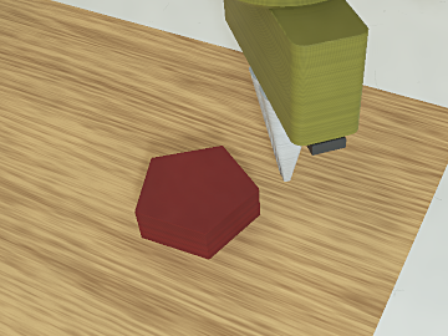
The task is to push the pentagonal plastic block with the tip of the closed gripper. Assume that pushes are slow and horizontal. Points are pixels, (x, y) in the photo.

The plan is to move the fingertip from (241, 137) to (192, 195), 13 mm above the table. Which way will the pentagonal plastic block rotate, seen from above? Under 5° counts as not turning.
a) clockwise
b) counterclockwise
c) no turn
b
